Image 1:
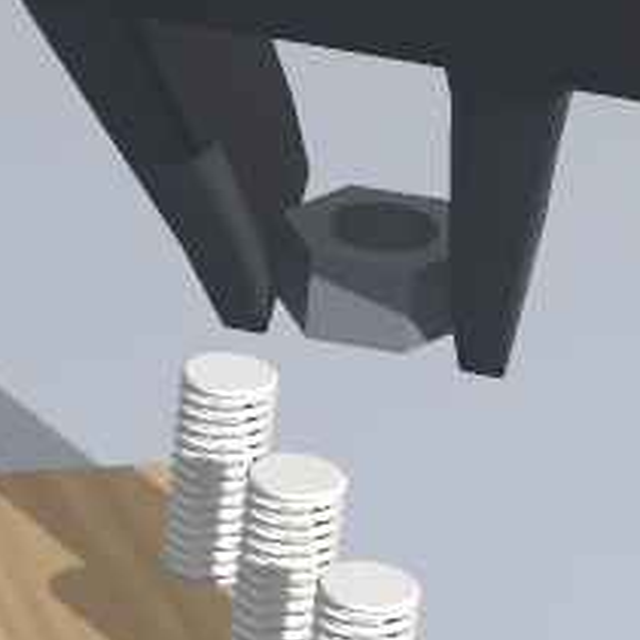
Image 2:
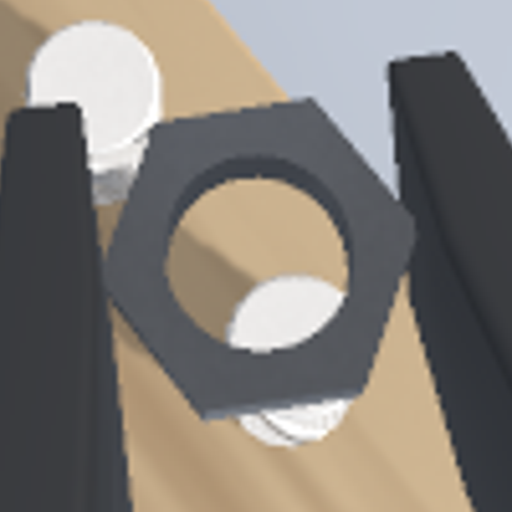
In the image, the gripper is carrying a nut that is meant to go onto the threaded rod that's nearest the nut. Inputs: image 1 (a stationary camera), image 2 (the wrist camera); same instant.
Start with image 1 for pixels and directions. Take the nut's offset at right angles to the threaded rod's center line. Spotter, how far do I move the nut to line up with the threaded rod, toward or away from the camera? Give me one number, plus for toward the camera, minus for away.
+2.2 mm

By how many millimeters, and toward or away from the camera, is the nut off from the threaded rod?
2.2 mm away from the camera.

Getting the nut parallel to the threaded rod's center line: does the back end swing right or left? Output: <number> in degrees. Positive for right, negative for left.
1
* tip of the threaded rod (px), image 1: (368, 583)
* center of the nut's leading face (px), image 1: (372, 310)
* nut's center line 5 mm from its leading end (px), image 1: (377, 261)
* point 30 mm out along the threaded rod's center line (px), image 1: (405, 293)
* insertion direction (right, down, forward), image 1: [-0.04, 0.86, 0.51]
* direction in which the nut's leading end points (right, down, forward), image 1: [-0.02, 0.85, 0.52]
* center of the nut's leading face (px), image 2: (256, 269)
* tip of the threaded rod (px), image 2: (296, 345)
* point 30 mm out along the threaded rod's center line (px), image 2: (315, 285)
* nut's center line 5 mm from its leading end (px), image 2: (257, 258)
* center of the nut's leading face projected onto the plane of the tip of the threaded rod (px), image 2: (248, 325)
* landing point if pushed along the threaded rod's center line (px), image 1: (340, 569)

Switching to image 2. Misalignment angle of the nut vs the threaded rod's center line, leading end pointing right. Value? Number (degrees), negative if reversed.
1
